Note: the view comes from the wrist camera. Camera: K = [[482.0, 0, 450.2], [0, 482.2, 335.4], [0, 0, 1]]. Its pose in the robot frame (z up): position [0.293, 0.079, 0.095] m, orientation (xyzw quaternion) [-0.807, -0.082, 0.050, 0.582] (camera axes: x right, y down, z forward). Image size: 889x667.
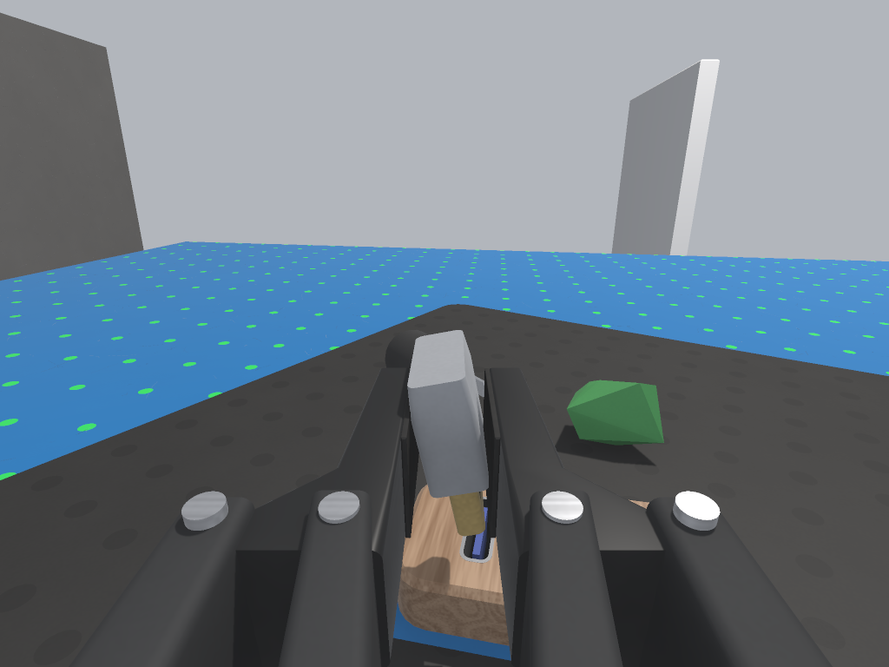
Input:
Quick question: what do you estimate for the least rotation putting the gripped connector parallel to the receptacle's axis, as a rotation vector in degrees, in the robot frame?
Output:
[0, 11, 1]
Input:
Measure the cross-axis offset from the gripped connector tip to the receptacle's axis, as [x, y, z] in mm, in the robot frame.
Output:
[1.1, 10.1, 0.9]
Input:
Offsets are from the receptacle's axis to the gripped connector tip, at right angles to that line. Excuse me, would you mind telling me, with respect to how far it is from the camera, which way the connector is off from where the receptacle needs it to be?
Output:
Too near the camera
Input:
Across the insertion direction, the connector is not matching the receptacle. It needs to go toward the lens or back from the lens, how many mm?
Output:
Back from the lens, 9.9 mm.
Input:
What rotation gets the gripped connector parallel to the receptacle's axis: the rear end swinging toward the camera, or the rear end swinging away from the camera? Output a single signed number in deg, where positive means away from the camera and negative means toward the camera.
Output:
-0.9
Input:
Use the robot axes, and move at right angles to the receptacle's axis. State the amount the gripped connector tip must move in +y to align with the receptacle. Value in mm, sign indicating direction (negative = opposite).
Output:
10.1
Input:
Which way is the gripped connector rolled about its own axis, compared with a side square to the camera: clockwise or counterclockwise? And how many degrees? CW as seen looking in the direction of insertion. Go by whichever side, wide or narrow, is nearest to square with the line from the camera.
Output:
Clockwise, 6.6 degrees
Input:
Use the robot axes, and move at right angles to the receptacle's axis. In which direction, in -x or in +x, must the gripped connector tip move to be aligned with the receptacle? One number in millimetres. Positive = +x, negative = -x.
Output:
1.1
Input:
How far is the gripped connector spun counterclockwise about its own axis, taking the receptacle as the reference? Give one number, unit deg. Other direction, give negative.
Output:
11.1
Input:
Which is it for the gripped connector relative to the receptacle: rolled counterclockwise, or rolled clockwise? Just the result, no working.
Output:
Counterclockwise
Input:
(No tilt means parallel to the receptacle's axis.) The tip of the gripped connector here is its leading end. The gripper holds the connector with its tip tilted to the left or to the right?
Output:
The tip is tilted to the right.
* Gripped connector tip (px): [470, 501]
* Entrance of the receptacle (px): [480, 526]
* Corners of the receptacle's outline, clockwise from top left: [474, 497], [496, 500], [487, 561], [462, 557]
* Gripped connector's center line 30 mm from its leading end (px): [441, 372]
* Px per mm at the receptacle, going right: 4.2
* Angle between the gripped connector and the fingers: 91.0 degrees
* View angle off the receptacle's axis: 45.0 degrees
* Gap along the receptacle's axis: 16.6 mm
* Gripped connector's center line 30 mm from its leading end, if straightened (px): [472, 372]
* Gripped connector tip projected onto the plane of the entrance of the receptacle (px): [469, 560]
